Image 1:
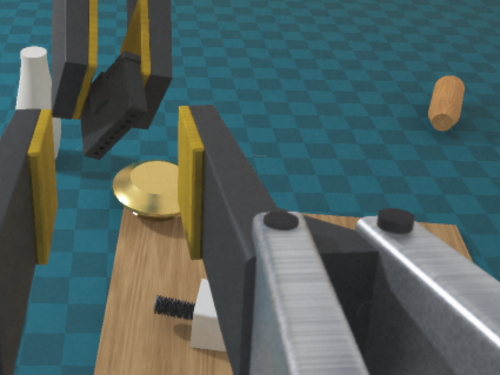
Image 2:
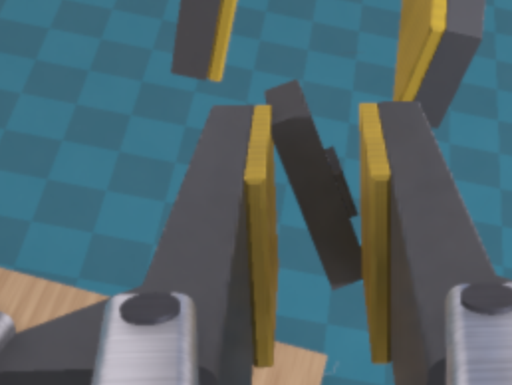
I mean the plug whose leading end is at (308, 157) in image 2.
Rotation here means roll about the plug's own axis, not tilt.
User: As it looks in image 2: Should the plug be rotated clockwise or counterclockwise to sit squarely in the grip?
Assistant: Clockwise
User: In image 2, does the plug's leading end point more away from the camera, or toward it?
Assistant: Away
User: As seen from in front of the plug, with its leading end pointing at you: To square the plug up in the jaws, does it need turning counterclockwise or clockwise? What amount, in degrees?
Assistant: Counterclockwise, 18.1 degrees
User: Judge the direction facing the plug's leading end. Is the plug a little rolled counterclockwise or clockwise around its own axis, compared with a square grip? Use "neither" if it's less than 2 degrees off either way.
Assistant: Clockwise
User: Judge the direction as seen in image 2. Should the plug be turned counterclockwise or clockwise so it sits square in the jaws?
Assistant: Clockwise
